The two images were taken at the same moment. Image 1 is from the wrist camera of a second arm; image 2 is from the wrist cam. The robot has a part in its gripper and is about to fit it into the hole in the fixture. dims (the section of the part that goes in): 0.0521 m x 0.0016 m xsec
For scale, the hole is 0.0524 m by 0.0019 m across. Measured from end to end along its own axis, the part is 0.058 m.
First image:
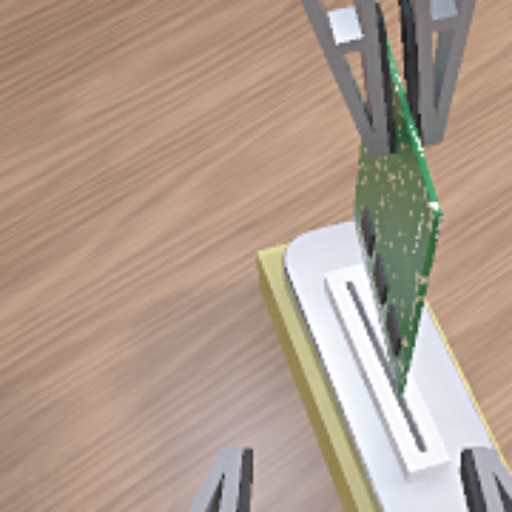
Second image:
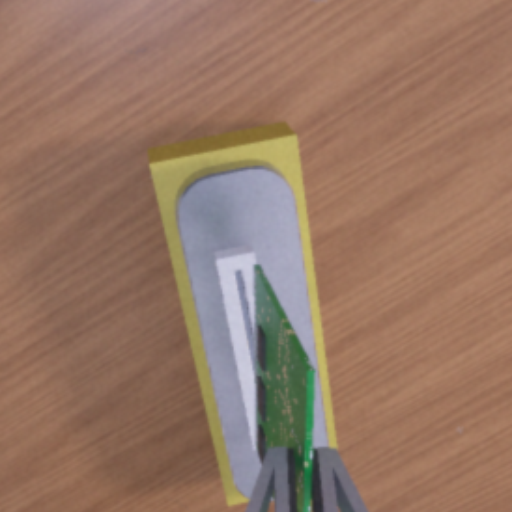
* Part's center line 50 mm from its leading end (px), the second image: (299, 465)
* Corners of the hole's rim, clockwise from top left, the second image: (234, 272), (241, 271), (271, 432), (264, 434)
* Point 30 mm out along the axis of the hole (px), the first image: (393, 285)
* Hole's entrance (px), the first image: (383, 361)
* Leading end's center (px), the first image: (377, 301)
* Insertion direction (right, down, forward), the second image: [-0.16, -0.52, 0.84]
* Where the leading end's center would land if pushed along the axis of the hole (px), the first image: (373, 338)
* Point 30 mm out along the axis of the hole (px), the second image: (271, 411)
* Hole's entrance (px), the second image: (253, 357)
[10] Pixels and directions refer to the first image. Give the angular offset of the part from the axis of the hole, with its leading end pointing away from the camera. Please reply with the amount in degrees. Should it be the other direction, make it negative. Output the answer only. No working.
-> -0.7
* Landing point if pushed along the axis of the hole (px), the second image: (249, 335)
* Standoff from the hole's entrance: 15 mm
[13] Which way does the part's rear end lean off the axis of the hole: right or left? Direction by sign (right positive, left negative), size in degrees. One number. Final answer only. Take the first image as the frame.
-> 1.5
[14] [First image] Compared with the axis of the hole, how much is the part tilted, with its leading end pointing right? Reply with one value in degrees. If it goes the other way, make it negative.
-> -1.5
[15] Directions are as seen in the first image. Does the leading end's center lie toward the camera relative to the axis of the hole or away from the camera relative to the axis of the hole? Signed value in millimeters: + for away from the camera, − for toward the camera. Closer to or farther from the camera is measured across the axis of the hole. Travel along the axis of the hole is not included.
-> 6
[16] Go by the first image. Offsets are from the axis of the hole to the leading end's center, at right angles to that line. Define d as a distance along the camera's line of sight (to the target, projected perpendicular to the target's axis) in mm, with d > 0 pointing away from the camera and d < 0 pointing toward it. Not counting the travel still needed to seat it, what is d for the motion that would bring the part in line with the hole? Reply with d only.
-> -6
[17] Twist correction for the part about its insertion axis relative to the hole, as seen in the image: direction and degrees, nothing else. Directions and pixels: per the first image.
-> counterclockwise 8.8°
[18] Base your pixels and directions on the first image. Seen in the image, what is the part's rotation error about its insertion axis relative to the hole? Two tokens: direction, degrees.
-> clockwise 8.8
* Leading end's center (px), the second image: (257, 359)
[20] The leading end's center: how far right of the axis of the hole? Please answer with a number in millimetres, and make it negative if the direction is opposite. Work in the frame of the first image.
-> -3
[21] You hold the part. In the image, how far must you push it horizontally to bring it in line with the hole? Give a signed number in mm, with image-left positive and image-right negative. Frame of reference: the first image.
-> -3 mm
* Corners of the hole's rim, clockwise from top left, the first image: (345, 282), (352, 280), (426, 448), (419, 450)
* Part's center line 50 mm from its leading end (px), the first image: (401, 140)
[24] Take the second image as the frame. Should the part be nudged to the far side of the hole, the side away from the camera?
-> Yes
